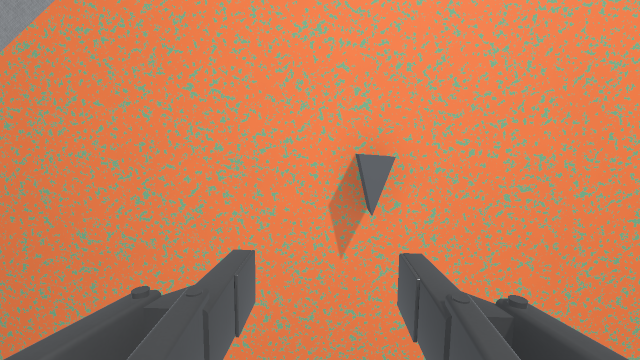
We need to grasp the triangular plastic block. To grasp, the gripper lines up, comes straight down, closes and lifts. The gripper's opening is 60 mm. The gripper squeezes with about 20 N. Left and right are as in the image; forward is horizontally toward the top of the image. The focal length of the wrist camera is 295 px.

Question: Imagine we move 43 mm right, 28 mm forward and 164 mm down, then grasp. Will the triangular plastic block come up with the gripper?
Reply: Yes.

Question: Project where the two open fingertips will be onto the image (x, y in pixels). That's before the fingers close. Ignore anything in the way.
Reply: (341, 174) and (404, 175)
